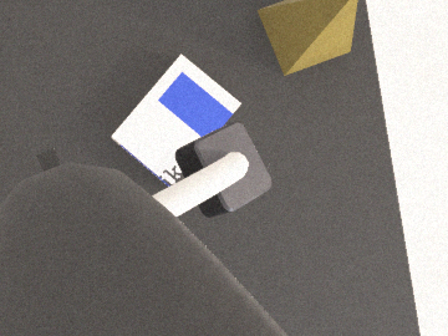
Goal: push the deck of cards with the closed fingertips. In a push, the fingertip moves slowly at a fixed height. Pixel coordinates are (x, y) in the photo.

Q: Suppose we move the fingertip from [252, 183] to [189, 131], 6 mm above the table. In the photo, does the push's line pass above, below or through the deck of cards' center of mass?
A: Through it

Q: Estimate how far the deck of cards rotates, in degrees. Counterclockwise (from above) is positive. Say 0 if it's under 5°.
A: 0
